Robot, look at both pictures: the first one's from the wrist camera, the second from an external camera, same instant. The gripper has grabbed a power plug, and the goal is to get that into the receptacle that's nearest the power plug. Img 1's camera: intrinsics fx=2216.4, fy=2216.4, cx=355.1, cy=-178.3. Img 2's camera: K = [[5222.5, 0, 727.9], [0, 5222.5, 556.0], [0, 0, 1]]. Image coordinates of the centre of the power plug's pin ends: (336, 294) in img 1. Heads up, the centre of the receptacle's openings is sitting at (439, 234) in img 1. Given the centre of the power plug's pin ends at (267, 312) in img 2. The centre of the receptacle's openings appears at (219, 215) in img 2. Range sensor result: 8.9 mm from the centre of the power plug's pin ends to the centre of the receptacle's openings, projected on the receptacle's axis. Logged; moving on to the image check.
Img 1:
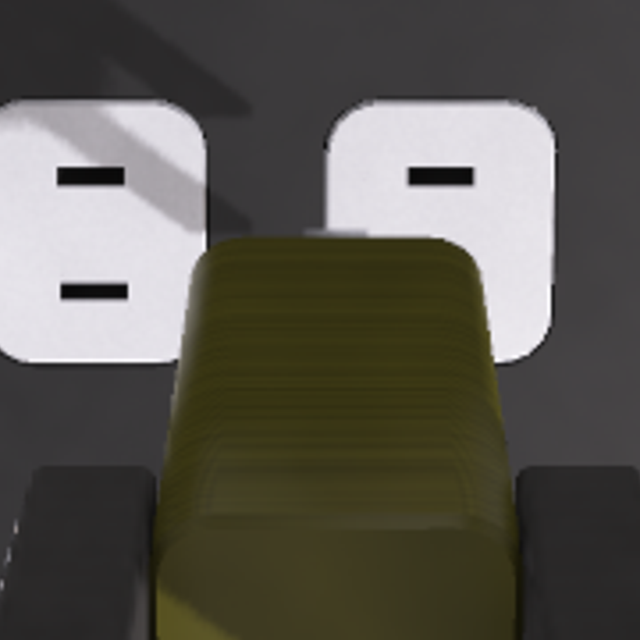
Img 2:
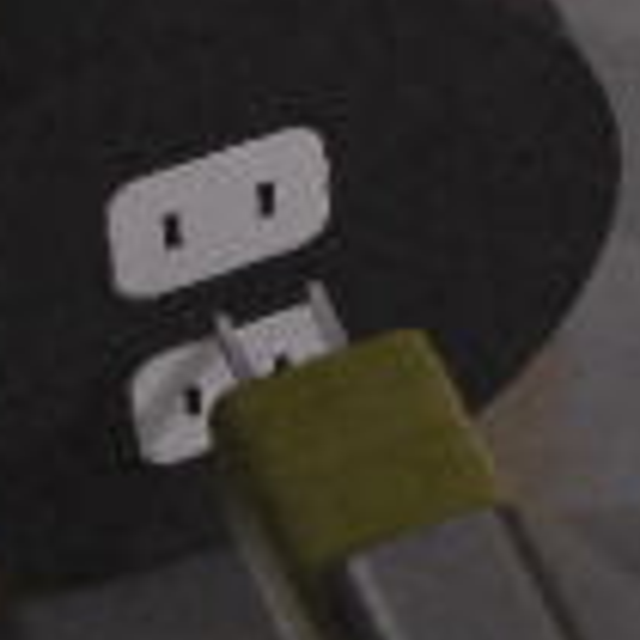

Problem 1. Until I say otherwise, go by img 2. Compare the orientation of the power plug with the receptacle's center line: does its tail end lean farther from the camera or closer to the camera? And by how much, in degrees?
0°
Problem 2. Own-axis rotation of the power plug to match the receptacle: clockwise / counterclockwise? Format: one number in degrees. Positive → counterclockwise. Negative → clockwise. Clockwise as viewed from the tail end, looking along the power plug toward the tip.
0
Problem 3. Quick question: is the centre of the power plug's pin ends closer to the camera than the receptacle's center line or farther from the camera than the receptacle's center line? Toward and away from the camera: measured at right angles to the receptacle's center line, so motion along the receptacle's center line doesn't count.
farther
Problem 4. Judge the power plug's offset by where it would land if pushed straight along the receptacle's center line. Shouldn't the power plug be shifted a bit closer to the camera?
Yes
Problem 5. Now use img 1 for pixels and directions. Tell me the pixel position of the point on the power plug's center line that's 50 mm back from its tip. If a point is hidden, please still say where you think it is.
(335, 581)
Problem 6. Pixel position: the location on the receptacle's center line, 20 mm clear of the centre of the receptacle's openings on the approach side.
(449, 324)
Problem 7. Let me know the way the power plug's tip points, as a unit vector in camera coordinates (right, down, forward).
[-0.01, -0.24, 0.97]
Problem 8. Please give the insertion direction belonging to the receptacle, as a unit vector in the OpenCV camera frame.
[-0.01, -0.24, 0.97]
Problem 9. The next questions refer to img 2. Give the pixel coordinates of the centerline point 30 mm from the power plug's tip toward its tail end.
(354, 486)
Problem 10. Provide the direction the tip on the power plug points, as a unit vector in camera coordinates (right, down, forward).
[-0.41, -0.75, 0.52]
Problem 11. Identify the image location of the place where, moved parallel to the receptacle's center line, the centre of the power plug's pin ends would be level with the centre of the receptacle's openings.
(242, 262)
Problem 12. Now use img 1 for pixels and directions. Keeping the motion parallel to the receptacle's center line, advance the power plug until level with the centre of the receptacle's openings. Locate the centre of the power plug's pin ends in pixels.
(336, 255)
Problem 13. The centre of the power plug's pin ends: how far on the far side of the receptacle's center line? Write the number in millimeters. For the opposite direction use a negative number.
2
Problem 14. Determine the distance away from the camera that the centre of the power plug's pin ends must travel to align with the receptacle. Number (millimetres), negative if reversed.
-2
